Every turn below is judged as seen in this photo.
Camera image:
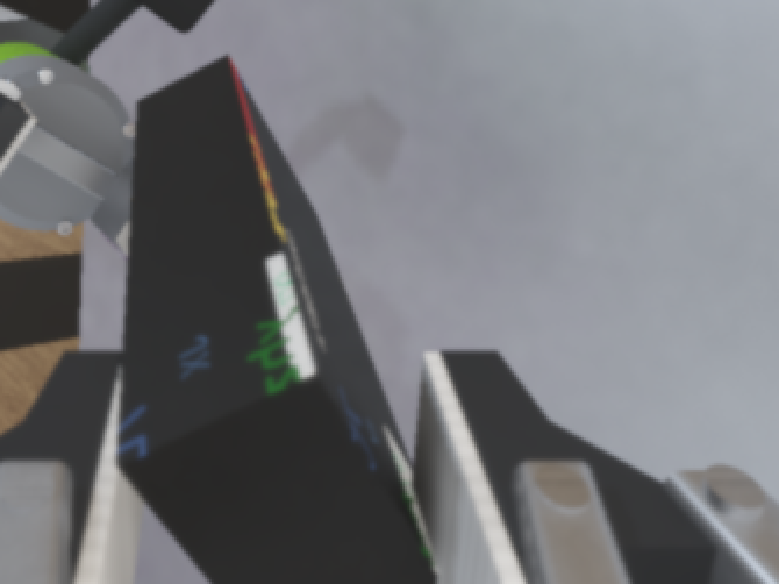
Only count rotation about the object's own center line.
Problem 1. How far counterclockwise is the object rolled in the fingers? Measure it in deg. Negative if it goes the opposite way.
27
